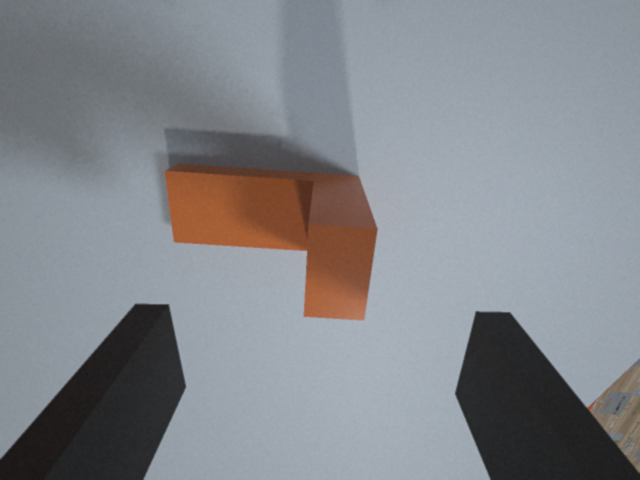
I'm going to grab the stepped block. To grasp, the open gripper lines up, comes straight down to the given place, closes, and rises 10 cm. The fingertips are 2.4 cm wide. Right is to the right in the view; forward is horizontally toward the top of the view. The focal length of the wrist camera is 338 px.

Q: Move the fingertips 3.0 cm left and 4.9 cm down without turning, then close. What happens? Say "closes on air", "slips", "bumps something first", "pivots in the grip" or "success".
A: bumps something first

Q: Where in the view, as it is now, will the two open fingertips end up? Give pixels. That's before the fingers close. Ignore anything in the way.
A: [150, 248] and [327, 252]

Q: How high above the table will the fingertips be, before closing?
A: 3.3 cm
